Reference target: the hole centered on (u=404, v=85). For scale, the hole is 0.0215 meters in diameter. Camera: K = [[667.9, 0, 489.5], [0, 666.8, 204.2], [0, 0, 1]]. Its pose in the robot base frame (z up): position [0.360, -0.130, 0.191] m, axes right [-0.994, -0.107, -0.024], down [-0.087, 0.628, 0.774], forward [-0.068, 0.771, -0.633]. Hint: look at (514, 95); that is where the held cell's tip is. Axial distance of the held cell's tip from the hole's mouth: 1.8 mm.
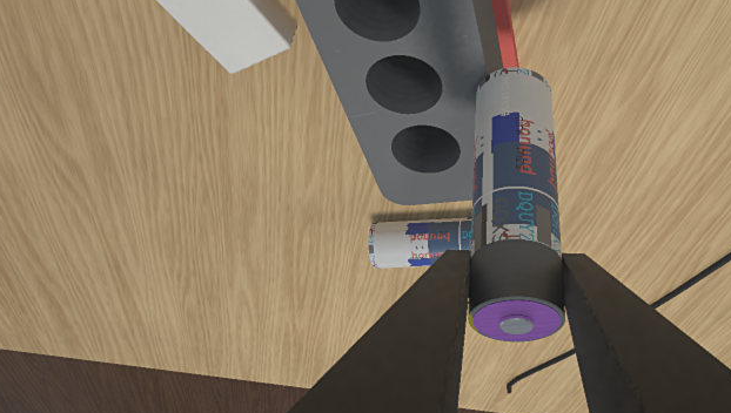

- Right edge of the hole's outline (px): (442, 89)
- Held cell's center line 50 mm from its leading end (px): (515, 244)
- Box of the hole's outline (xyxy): [365, 55, 442, 114]
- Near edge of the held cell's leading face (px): (519, 66)
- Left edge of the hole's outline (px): (365, 82)
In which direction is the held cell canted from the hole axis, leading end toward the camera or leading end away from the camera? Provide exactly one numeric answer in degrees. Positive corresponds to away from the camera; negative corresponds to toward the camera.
-2.1
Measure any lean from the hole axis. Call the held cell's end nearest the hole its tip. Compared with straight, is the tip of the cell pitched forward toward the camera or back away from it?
The tip is pitched forward toward the camera.
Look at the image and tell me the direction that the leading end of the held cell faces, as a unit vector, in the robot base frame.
[0.01, -0.04, -1.00]
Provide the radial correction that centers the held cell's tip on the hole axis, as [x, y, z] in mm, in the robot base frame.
[30.7, 2.1, 0.0]
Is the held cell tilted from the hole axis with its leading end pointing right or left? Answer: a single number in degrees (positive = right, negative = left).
-0.8
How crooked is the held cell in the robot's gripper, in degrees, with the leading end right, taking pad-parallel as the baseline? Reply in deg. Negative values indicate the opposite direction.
-0.6
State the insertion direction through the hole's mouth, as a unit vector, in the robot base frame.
[0.00, 0.00, -1.00]
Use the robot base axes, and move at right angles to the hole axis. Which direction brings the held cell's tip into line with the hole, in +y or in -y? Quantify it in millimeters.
+y, 2.1 mm
